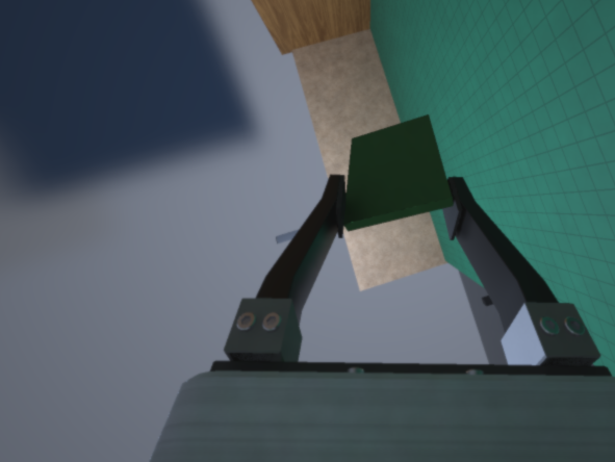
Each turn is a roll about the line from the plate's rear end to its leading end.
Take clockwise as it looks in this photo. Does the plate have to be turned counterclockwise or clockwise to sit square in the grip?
Clockwise
